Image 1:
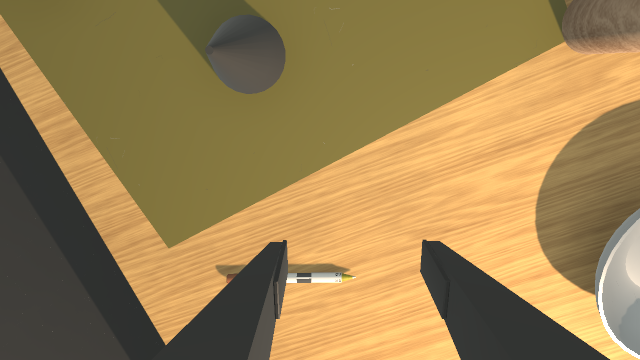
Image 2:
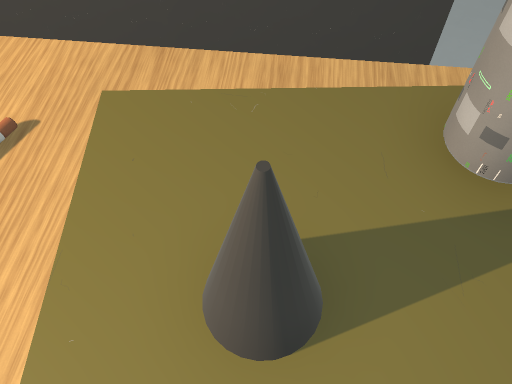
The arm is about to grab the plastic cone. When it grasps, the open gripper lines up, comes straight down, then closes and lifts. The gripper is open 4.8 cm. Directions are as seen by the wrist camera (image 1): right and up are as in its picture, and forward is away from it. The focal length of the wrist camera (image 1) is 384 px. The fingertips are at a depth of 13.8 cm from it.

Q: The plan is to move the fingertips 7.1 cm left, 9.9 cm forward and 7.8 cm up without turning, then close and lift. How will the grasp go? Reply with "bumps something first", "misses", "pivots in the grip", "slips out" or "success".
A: misses
